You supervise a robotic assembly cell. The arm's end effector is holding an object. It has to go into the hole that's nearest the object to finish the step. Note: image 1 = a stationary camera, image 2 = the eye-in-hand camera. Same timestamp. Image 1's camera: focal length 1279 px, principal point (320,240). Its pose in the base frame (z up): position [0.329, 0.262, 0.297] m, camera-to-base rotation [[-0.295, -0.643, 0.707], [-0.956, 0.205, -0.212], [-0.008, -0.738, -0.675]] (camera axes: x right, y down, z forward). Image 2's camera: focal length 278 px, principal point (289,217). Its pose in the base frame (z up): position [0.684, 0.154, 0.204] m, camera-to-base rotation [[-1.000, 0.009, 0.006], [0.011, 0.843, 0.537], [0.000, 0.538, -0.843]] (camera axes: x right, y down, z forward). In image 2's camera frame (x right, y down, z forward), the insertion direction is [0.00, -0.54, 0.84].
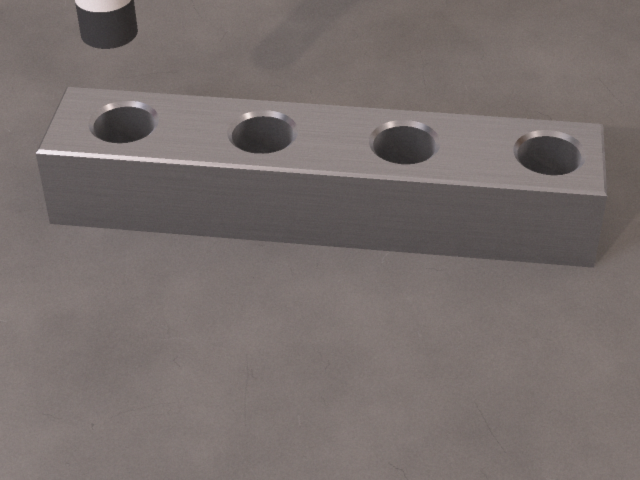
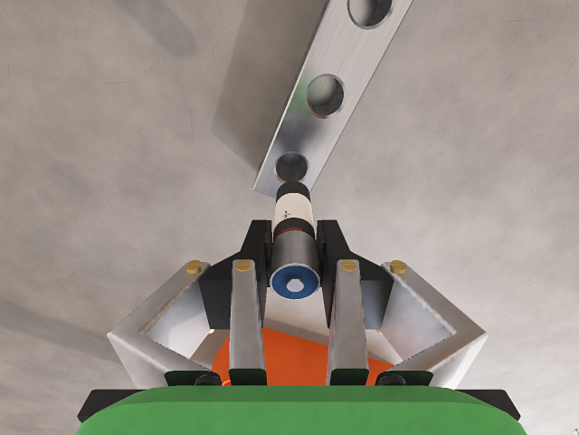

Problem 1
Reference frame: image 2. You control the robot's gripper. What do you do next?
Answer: It's lined up and straight, so push it straight in.
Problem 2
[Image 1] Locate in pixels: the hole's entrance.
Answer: (123,121)
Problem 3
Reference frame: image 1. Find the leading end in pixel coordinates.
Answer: (109,33)
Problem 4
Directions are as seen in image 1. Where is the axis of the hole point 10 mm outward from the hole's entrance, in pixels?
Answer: (120,97)
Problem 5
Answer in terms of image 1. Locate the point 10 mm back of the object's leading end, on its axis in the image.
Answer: (105,7)
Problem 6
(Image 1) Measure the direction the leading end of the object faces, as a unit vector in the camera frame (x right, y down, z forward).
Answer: [0.01, 0.74, 0.68]
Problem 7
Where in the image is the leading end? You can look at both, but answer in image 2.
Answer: (293,195)
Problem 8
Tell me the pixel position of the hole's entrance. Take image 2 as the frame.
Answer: (291,168)
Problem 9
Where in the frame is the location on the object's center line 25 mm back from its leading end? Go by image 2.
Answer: (293,220)
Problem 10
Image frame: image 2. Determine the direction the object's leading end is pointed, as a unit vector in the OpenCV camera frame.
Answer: [0.00, -0.54, 0.84]
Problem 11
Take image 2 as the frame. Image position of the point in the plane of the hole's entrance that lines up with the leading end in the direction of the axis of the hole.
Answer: (292,169)
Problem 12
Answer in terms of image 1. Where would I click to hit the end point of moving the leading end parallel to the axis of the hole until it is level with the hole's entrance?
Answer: (122,122)
